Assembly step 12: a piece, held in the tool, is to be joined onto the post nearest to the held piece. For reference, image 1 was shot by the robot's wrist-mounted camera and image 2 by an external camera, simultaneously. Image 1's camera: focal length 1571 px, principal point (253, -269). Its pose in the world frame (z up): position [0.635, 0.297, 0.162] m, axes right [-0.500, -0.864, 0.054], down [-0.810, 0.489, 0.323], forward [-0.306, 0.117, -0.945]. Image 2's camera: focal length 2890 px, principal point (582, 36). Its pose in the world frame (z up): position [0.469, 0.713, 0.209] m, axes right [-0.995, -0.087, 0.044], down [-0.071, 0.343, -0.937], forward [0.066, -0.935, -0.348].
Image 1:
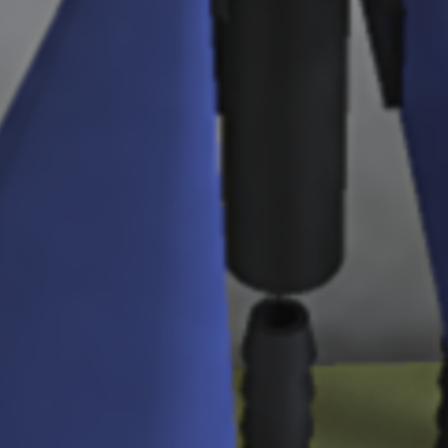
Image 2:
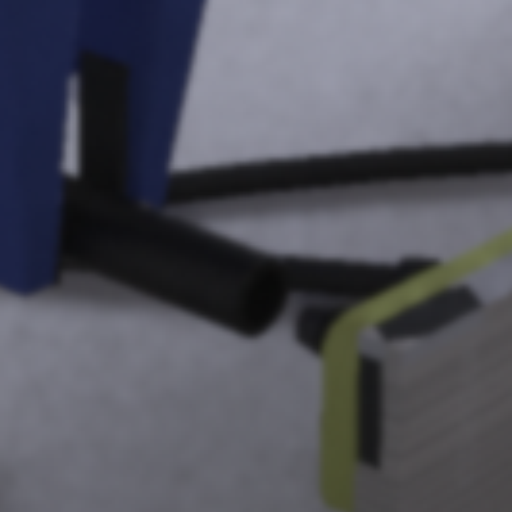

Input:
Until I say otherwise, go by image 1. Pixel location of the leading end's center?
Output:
(283, 255)

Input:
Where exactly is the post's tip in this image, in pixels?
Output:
(279, 315)

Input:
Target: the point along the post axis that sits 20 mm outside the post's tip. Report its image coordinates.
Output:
(283, 152)

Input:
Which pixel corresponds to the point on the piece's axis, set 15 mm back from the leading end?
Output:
(284, 132)

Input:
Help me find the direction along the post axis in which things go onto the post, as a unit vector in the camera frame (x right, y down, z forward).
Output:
[-0.01, 0.95, 0.32]

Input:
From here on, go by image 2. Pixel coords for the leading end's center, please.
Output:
(264, 298)

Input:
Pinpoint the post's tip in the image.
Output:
(308, 324)

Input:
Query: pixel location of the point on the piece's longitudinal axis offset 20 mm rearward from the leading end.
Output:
(161, 255)

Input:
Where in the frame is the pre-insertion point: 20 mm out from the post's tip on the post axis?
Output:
(205, 284)

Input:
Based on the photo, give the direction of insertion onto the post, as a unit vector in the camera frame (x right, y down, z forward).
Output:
[0.81, 0.24, -0.54]

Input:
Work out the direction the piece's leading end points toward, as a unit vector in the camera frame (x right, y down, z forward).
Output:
[0.82, 0.27, -0.51]

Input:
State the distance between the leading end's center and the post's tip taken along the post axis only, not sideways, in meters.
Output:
0.0086

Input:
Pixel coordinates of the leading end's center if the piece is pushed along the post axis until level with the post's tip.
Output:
(309, 315)

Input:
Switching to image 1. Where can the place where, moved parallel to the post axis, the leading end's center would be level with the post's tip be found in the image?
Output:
(281, 324)

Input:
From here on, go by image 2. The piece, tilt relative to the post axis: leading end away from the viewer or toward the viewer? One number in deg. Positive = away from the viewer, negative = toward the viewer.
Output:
2

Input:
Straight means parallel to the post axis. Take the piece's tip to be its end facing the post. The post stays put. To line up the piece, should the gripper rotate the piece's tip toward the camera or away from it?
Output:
Rotate the tip 2° toward the camera.
